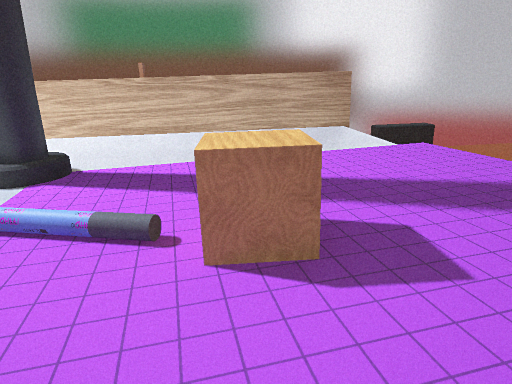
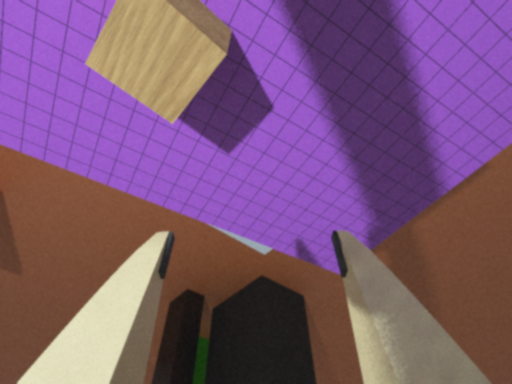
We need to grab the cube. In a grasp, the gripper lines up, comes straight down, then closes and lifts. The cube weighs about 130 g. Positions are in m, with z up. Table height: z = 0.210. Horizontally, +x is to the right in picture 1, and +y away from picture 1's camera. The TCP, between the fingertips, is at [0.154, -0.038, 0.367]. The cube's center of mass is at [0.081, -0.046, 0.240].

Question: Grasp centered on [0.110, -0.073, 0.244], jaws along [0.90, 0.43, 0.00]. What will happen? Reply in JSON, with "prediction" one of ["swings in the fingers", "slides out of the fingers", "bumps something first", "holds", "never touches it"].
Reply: {"prediction": "slides out of the fingers"}
